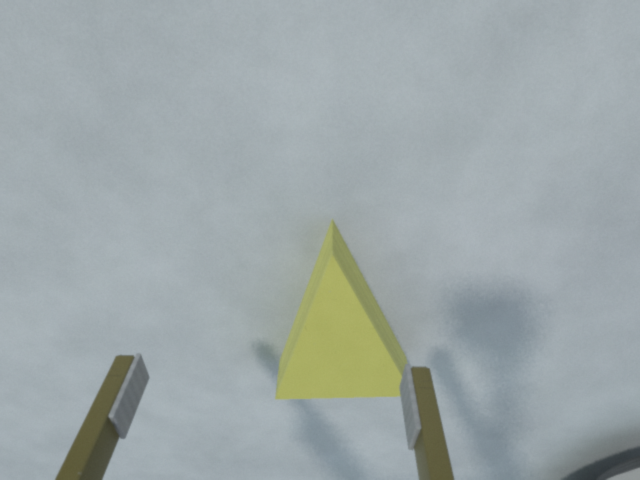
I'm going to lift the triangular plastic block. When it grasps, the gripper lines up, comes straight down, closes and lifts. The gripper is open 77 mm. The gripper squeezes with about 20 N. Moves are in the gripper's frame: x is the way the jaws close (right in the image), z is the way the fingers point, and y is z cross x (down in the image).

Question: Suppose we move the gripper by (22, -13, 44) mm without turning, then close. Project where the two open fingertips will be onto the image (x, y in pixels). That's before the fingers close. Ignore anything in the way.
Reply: (240, 243) and (450, 252)

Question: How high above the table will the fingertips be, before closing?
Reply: 9 mm

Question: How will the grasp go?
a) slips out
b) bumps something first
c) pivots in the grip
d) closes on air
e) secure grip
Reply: e
